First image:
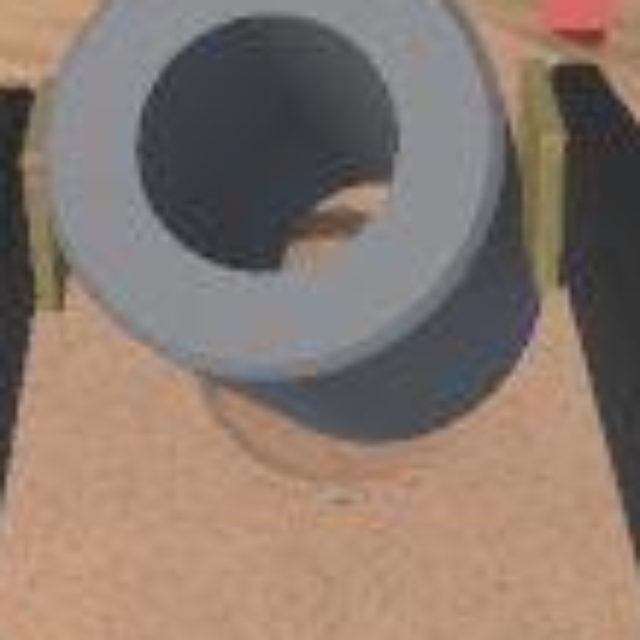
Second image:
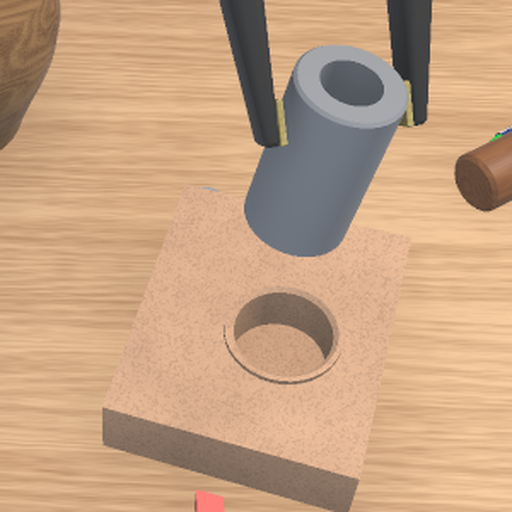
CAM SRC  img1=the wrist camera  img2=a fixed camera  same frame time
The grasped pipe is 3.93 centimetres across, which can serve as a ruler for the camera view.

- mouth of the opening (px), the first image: [338, 338]
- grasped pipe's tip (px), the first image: [375, 276]
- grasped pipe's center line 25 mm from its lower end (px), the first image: [344, 237]
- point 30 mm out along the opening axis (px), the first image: [341, 312]
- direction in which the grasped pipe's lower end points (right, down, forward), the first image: [0.16, 0.37, 0.92]
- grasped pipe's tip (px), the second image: [295, 215]
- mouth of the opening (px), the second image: [283, 330]
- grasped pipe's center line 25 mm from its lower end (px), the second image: [314, 171]
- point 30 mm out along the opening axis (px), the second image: [291, 289]
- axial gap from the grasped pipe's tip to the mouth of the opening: 75.2 mm
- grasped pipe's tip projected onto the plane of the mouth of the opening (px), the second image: [275, 327]
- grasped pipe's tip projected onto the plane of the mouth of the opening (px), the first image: [359, 351]

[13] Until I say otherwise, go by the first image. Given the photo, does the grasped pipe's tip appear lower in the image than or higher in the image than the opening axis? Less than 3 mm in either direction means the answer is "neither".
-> neither

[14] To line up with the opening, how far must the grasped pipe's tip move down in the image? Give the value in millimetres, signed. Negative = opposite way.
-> -2.1

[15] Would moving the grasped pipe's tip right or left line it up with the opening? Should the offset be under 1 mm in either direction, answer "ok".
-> left

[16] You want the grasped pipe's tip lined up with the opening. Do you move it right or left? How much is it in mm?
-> 3.2 mm left

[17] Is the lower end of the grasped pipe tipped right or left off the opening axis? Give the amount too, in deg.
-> 9 degrees right

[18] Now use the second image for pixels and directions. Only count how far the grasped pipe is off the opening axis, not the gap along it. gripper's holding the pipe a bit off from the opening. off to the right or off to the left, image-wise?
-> to the left

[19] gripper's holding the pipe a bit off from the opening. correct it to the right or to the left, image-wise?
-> to the right
